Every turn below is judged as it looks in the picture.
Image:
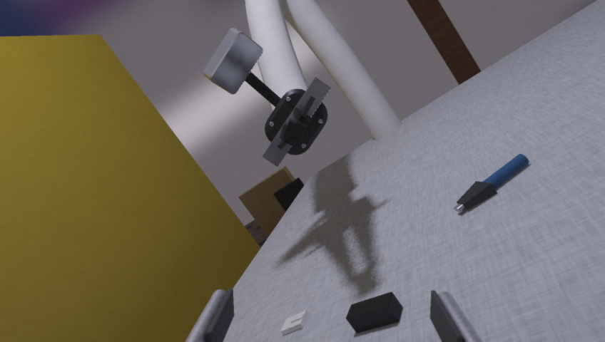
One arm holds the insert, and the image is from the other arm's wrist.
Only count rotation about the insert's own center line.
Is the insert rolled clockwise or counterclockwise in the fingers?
Counterclockwise
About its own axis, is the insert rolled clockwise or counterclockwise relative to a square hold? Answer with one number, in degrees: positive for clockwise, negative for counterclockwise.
-15
